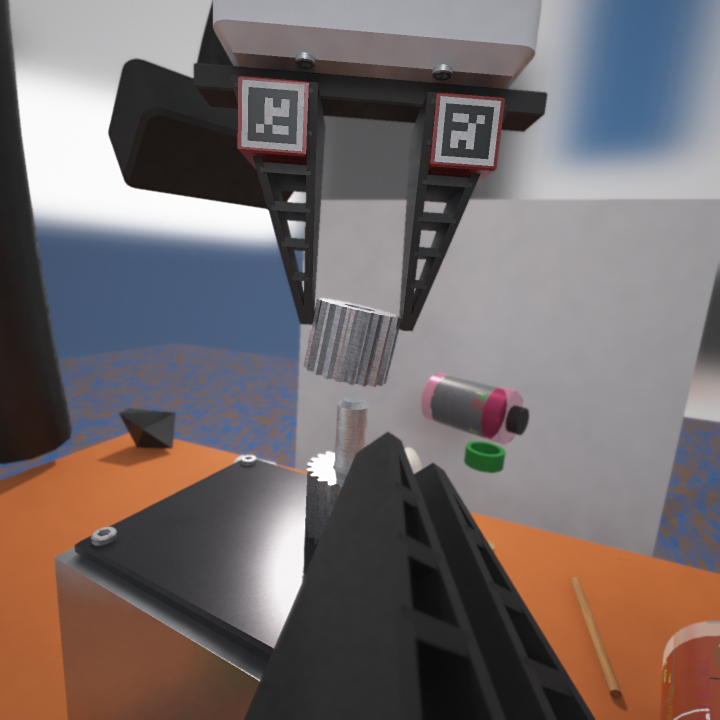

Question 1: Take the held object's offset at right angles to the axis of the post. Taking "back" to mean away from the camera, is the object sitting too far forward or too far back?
too far back
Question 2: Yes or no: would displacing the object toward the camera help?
Yes
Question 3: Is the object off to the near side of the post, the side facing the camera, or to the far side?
far
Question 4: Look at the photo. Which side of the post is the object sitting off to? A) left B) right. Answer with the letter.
A
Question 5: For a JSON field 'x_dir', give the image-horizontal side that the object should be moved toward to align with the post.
right
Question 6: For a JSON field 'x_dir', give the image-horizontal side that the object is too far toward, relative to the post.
left
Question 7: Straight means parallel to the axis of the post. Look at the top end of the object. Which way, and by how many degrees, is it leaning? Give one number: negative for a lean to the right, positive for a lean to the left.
-9°
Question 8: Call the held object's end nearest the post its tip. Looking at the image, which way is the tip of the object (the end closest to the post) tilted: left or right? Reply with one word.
left
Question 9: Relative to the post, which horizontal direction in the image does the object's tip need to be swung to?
Right
